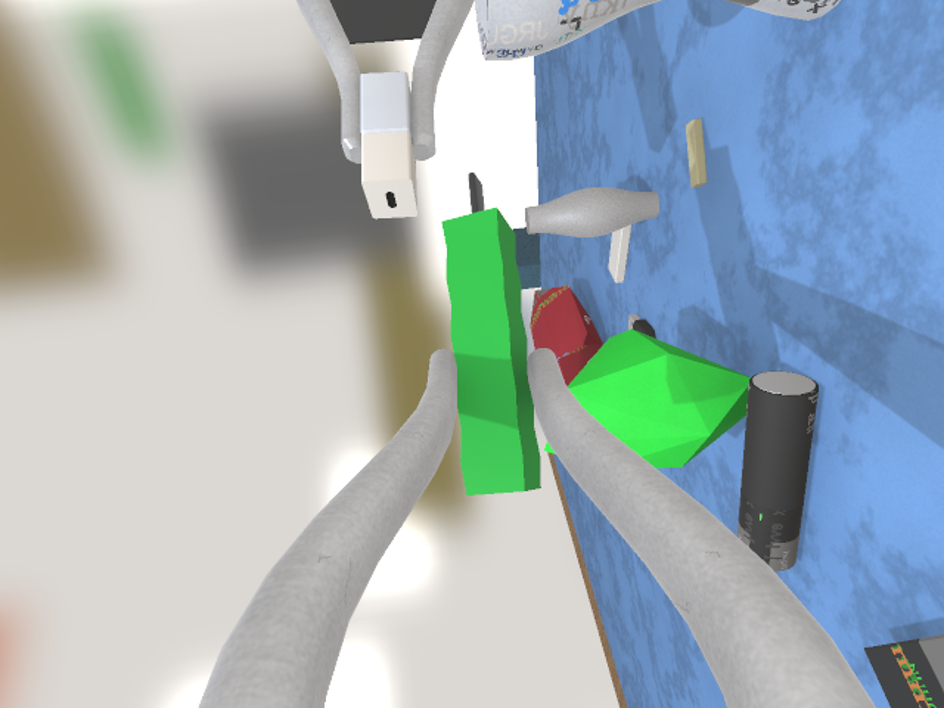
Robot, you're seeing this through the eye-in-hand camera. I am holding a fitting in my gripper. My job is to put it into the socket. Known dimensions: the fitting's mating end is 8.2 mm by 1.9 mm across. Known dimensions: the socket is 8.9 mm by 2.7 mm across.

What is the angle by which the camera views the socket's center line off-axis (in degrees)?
58 deg

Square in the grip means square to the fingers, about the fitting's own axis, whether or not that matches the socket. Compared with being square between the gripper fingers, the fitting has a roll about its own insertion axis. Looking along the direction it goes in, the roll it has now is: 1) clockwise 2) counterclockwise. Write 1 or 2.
2

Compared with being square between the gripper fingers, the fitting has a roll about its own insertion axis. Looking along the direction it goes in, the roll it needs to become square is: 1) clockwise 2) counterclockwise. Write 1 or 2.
1

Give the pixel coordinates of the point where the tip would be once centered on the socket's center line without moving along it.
(391, 208)

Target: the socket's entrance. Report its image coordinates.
(391, 200)

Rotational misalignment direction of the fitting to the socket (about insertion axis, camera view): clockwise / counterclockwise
counterclockwise

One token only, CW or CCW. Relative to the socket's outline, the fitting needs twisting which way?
CW

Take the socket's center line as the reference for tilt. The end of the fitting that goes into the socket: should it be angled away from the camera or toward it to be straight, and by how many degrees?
Away from the camera, 3°

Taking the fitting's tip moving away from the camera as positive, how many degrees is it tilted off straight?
-3°

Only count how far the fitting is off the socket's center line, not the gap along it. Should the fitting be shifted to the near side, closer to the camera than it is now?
No

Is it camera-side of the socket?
Yes.

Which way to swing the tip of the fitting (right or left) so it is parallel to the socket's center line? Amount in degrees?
right, 1 deg

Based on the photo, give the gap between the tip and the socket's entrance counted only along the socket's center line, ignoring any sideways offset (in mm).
2.8 mm

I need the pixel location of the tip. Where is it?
(475, 179)

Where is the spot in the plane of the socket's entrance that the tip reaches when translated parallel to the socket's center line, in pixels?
(474, 170)

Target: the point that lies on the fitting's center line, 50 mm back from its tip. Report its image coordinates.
(491, 349)

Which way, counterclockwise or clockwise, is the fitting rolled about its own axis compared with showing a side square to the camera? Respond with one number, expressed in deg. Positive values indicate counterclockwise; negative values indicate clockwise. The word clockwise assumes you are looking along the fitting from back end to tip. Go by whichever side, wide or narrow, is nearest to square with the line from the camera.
17

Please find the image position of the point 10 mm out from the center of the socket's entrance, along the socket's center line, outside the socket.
(391, 229)

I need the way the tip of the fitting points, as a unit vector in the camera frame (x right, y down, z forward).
[-0.08, -0.97, 0.22]

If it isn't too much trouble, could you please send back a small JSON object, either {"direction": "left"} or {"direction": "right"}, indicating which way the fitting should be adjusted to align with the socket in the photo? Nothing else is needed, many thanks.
{"direction": "left"}

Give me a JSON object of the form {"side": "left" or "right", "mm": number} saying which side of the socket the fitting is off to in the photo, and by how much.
{"side": "right", "mm": 25.1}
